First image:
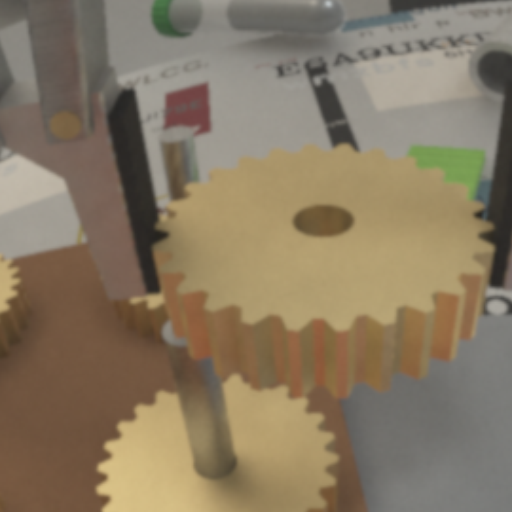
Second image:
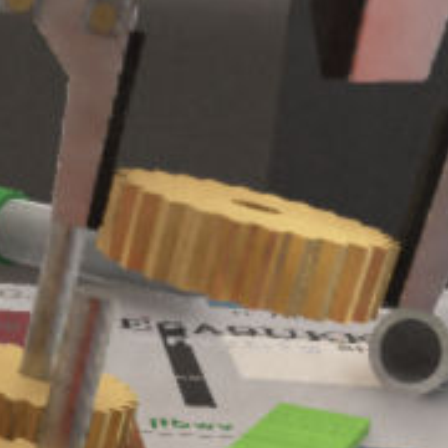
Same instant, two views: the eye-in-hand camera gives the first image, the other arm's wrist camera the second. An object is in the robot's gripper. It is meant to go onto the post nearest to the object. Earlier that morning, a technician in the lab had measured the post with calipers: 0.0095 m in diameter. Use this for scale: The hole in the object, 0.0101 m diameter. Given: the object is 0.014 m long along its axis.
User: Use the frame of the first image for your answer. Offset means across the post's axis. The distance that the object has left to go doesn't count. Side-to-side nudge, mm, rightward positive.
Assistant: -25.4 mm

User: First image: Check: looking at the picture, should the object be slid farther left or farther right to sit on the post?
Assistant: Farther left
